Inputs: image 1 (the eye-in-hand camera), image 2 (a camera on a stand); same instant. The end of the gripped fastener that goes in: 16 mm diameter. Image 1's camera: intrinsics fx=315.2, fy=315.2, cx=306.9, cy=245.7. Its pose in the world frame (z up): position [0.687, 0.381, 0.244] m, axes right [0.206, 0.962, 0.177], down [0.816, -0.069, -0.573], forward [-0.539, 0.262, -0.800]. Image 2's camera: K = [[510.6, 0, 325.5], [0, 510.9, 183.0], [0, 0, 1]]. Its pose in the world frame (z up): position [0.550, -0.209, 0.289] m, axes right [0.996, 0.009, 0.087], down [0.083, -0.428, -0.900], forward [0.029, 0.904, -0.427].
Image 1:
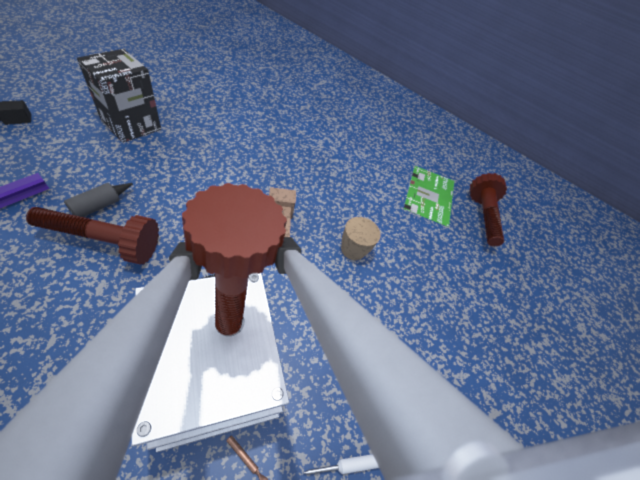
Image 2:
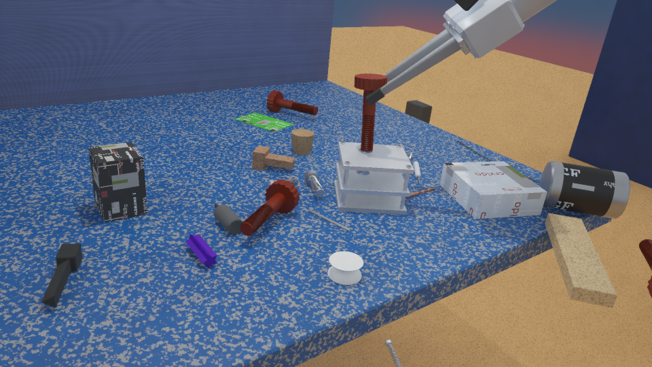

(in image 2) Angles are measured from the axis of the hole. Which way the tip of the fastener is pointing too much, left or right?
It points too much to the right.

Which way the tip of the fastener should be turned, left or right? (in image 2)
It should be turned to the left.

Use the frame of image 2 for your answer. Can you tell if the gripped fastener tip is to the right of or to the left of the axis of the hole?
right

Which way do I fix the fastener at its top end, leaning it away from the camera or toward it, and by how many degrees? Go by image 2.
Toward the camera, 3°
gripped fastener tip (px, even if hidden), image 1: [228, 323]
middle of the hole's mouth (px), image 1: [229, 322]
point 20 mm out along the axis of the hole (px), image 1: [229, 308]
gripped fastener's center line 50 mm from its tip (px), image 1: [232, 276]
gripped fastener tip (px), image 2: [366, 150]
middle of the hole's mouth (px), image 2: [365, 150]
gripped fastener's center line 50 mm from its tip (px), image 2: [369, 110]
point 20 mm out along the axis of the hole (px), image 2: [367, 135]
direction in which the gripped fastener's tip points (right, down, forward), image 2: [-0.03, 0.93, 0.37]
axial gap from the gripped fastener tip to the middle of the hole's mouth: 0.8 mm
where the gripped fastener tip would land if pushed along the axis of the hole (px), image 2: [366, 150]
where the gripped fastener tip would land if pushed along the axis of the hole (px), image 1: [228, 324]
